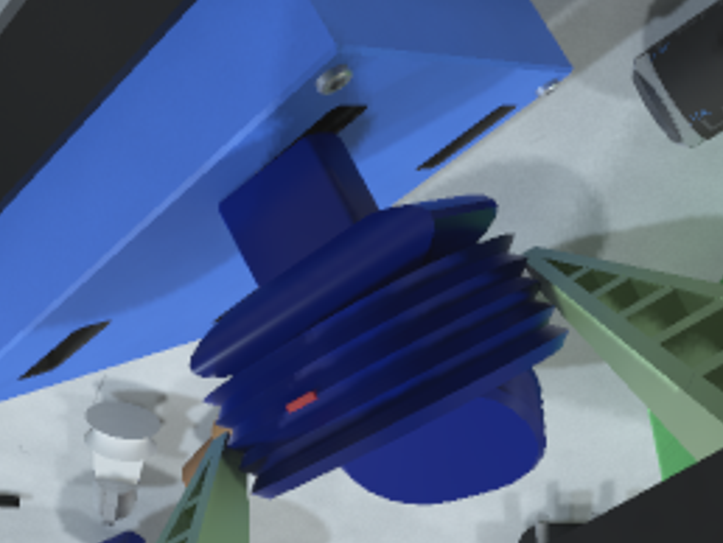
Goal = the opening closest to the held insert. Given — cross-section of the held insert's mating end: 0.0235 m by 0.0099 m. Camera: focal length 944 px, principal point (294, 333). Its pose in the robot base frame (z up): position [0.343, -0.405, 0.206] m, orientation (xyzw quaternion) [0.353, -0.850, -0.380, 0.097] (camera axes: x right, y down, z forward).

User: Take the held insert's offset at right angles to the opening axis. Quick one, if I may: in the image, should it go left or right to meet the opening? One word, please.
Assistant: right
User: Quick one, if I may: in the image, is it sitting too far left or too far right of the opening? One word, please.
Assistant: left
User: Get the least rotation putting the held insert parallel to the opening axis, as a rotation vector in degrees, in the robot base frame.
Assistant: [1, 0, 2]
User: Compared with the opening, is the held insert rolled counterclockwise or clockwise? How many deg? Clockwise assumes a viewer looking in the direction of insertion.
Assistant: 1° clockwise
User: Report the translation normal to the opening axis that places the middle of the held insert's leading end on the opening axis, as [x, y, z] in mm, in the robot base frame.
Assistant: [-1.5, -5.1, -1.7]
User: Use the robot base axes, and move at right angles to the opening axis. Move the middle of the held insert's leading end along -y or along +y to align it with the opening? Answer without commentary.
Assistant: -y
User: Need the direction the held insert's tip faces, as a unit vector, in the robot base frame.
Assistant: [0.75, -0.04, -0.66]
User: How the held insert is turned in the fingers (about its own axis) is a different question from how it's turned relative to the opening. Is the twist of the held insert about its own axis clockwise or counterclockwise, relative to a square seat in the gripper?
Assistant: Counterclockwise
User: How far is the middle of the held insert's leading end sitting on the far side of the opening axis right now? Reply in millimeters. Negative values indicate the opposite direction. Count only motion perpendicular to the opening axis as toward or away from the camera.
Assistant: 1
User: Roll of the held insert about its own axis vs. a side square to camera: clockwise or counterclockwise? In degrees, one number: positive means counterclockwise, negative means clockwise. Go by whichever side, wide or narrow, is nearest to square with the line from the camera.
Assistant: 31
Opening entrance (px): (302, 149)
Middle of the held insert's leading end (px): (275, 170)
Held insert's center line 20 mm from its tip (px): (330, 273)
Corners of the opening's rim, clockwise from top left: (237, 190), (335, 106), (368, 106), (273, 186)
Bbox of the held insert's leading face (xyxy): [215, 133, 338, 205]
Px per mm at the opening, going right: 6.0
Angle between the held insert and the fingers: 68°
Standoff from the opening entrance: 1 mm
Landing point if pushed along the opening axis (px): (274, 167)
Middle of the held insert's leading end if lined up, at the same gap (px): (303, 152)
